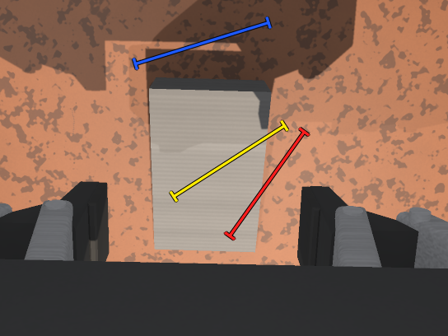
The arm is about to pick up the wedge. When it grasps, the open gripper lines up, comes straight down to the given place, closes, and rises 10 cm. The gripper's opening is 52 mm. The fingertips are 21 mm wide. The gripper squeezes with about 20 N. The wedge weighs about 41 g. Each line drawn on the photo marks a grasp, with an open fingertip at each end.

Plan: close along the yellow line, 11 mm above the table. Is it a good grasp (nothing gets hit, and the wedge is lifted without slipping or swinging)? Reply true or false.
false
